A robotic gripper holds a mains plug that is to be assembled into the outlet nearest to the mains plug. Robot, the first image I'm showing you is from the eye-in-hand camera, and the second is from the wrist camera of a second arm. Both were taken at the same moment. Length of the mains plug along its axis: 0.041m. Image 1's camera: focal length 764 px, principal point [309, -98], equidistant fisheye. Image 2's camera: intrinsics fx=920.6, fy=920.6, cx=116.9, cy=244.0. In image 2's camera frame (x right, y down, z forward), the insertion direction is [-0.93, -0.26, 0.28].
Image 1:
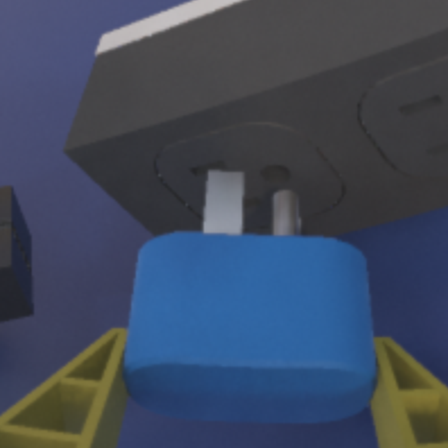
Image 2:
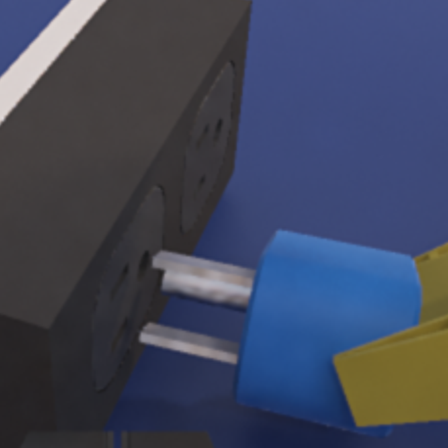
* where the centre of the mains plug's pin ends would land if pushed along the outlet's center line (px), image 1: [256, 179]
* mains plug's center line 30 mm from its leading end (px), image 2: [332, 327]
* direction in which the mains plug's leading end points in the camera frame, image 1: [-0.03, -0.50, 0.86]
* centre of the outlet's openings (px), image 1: [249, 181]
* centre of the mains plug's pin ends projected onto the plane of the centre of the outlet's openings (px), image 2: [134, 282]
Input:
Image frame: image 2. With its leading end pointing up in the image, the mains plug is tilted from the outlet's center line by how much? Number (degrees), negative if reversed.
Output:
-4
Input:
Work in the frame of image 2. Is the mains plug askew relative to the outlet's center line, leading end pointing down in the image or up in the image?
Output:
down
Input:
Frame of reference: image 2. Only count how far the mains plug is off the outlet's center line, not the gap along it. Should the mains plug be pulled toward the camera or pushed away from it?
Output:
pulled
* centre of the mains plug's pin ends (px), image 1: [254, 195]
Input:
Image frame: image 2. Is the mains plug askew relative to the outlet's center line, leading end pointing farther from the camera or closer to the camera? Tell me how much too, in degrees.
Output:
closer, 3 degrees
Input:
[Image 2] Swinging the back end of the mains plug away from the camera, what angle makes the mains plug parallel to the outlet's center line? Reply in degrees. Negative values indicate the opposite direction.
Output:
-3
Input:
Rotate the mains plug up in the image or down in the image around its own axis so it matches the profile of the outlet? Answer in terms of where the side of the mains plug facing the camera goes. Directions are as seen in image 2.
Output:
down
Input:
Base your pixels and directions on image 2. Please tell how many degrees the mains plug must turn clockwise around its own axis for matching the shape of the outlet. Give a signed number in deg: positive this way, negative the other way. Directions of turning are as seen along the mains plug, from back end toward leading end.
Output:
-31
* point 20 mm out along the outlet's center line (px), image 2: [243, 321]
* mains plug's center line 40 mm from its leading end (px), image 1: [249, 390]
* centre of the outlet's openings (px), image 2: [130, 288]
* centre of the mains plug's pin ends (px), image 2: [155, 288]
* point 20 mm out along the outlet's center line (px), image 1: [237, 270]
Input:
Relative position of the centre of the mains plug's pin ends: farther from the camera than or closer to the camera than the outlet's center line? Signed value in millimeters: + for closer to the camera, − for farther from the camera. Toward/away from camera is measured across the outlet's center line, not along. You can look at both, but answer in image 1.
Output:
1
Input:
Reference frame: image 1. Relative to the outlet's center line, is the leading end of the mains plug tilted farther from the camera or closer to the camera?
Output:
farther
